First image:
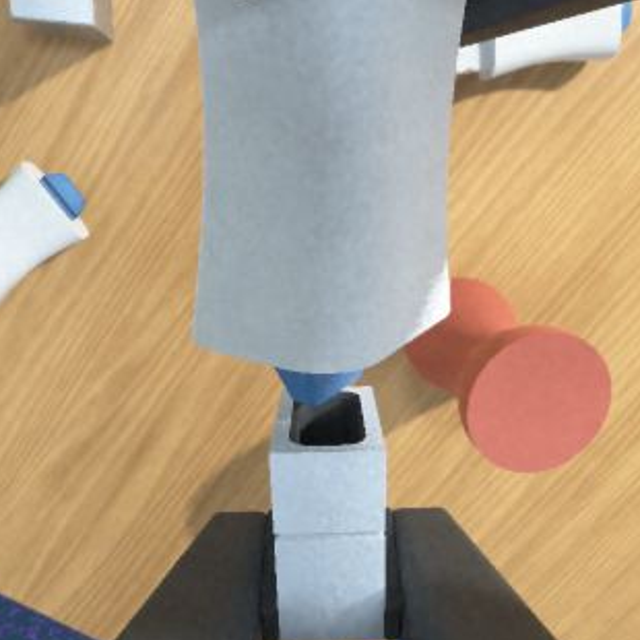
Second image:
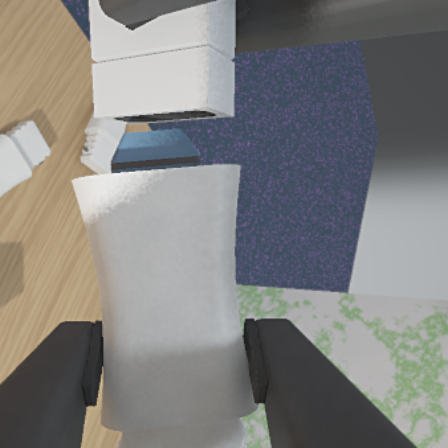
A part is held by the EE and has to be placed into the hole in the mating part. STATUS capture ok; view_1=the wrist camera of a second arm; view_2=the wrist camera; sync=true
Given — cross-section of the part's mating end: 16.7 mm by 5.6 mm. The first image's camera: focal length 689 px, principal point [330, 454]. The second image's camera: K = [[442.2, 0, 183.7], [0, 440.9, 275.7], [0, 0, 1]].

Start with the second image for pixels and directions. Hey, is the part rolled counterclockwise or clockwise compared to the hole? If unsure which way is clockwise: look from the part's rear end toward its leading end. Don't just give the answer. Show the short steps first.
Across its leading end, its midline runs from [123, 135] to [181, 130]
Matched to the hole, that would run from [128, 138] to [178, 127]
So it's rolled about 30° clockwise
Final answer: clockwise
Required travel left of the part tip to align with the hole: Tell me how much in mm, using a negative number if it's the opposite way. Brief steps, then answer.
Leading end at [152, 132], hole at [164, 117]
Gap along the axis ≈ 2.7 mm
Pushed straight in, it lands at [152, 117]
Its miss has a component of 11.9 px left
Scale that way ≈ 5.4 px/mm
Offset = 11.9 / 5.4 = 2.2 mm
Final answer: -2.2
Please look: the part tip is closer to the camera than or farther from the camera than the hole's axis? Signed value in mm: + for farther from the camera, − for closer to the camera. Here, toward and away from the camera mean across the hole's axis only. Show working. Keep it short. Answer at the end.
The second image: leading end at [152, 132], hole at [164, 117]
The first image: leading end at [327, 386], hole at [327, 415]
Let g be the gap along the axis, d the offset away from the second image's camera, and s the offset to the right in the second image
s ≈ -2.2 mm
In the second image it looks 2.8 mm out along the axis: 0.99 g + 0.14 d = 2.8
In the first image it looks 0.1 mm across the axis (right is positive): -0.87 d - 0.5 s = 0.1
Solving: g = 2.7 mm, d = 1.1 mm
Final answer: 1.1
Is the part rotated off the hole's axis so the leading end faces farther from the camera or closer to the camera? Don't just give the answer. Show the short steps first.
If it were straight, the part would be seen about 84° from end-on
It's seen about 78° from end-on
Its rear end leans 84 - 78 = 6° closer to the camera, so its leading end points farther from the camera
Final answer: farther
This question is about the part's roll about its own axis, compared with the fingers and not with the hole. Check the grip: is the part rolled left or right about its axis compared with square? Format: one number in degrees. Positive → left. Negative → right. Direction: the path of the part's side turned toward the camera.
-2
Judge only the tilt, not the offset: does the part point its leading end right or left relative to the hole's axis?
left
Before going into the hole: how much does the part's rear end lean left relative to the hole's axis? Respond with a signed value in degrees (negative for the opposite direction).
-5
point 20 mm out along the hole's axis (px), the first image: [322, 234]
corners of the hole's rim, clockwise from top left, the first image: [299, 393], [354, 391], [361, 442], [293, 444]
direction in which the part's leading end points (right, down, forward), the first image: [-0.03, 0.88, 0.48]
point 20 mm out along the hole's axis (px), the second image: [166, 225]
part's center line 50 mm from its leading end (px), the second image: [177, 387]
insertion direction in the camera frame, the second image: [-0.01, -0.98, -0.21]
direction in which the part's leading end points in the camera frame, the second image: [-0.09, -0.99, -0.11]
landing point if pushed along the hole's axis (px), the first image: [327, 408]
